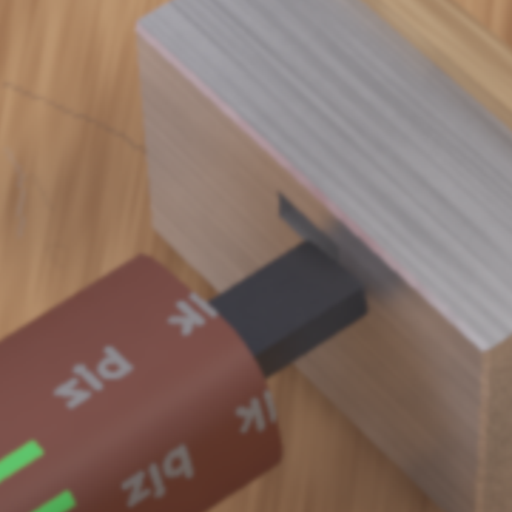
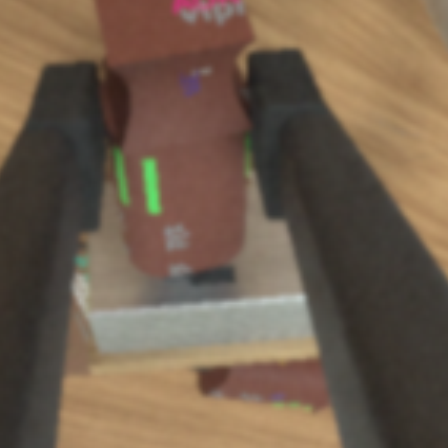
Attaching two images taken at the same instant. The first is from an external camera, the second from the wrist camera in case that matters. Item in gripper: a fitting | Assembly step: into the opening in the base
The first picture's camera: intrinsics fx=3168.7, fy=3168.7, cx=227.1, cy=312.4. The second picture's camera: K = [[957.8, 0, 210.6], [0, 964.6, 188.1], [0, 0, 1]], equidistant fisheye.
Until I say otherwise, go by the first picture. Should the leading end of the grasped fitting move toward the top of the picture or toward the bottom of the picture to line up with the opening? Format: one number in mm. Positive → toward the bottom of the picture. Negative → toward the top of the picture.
-5.3

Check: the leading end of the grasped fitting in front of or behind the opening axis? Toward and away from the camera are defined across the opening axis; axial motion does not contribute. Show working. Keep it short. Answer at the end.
The first picture: tip at (338, 275), opening at (308, 231)
The second picture: tip at (185, 270), opening at (212, 275)
Let g be the gap along the axis, d the offset away from the first picture's camera, and s the offset downward in the first picture
s ≈ 5.3 mm
In the first picture it looks -0.2 mm out along the axis: 0.92 g + 0.39 d = -0.2
In the second picture it looks 1.3 mm out along the axis: 0.47 g + 0.75 d + 0.46 s = 1.3
Solving: g = 0.6 mm, d = -1.9 mm
So: in front

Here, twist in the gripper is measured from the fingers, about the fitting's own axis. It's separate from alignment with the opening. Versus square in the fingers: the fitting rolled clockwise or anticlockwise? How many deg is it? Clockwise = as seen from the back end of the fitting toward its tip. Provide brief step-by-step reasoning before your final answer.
Across its tip, its midline runs from (312, 252) to (366, 297)
Square in the fingers, that would run from (311, 247) to (366, 302)
So it's rolled about 9° anticlockwise
So: 9° anticlockwise

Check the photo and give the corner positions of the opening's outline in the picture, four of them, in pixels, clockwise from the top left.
(277, 189), (338, 246), (339, 273), (278, 216)

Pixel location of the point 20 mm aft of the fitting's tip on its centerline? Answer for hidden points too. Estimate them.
(178, 377)

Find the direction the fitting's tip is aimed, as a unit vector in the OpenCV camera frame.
[0.80, -0.51, 0.33]

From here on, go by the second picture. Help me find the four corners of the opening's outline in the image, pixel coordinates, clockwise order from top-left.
(189, 268), (234, 264), (236, 282), (190, 285)

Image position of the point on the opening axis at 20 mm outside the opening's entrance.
(209, 226)

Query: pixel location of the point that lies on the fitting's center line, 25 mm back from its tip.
(181, 204)

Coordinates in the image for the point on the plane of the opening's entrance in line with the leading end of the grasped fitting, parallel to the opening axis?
(185, 272)

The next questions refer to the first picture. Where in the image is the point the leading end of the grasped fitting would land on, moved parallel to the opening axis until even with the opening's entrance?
(344, 271)
